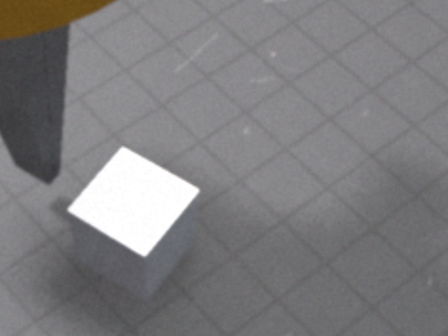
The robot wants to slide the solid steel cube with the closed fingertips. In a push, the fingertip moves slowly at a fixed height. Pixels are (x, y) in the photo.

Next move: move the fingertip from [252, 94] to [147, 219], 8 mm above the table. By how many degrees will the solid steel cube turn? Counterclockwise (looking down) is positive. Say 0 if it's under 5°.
0
